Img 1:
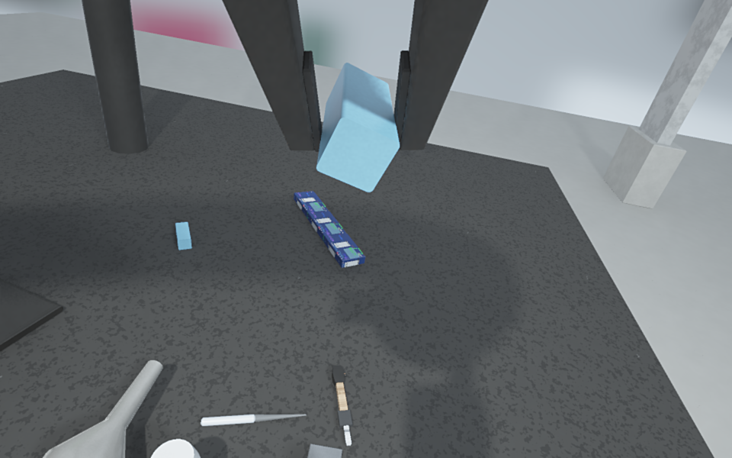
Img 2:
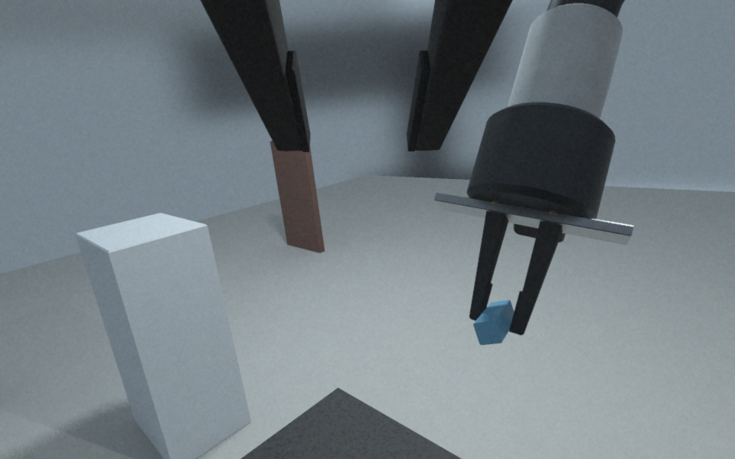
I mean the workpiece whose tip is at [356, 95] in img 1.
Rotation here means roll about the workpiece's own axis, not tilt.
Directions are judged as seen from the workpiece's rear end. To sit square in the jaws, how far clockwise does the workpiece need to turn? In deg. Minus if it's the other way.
-27

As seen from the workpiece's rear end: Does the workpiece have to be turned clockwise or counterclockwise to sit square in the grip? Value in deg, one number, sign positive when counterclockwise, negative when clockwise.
27

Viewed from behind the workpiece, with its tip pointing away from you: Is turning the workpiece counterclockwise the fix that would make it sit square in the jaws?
yes

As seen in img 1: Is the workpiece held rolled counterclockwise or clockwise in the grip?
clockwise

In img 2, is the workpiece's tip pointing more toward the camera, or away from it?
toward
